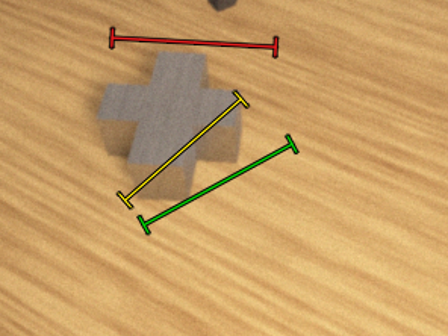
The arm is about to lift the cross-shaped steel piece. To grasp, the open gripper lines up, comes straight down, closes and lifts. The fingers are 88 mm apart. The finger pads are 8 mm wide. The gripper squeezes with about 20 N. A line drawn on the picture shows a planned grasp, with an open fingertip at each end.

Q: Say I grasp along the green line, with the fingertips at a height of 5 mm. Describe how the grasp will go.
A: It slips out as the fingers close.
